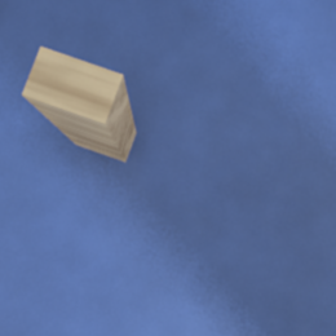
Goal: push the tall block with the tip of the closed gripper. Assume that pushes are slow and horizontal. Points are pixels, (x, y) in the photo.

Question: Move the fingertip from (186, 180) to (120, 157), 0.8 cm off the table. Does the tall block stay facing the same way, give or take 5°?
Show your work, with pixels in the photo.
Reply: In the photo, it goes mostly left.
The center of mass is at (93, 118). Projected to the push's height, it's at (104, 136).
The push's line passes below the center of mass.
Pushing left, below the center of mass, turns it clockwise.
Answer: No
